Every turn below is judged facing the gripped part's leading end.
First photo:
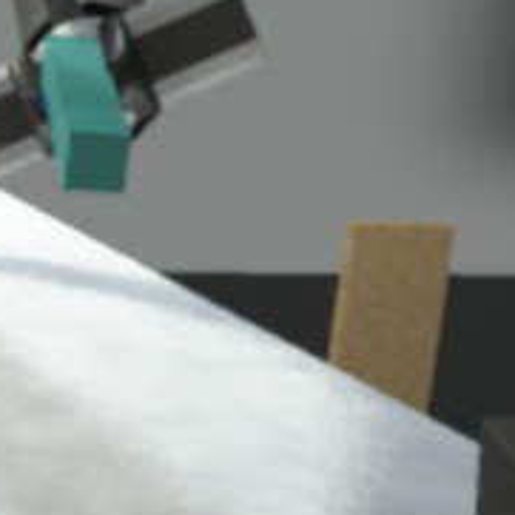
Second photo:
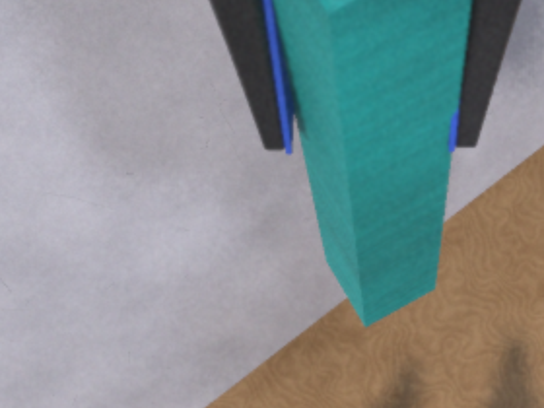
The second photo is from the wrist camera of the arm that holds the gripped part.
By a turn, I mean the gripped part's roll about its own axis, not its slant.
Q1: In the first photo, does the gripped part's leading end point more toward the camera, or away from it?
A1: toward
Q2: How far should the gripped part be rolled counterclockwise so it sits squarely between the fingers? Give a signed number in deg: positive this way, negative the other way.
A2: +29
